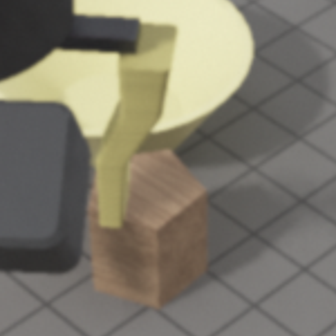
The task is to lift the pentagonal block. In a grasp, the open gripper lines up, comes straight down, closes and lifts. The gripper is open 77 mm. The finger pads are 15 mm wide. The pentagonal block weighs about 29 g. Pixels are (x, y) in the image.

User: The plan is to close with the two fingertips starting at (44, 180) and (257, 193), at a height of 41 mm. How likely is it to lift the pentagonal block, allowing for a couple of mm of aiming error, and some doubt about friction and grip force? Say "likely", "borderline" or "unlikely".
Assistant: borderline
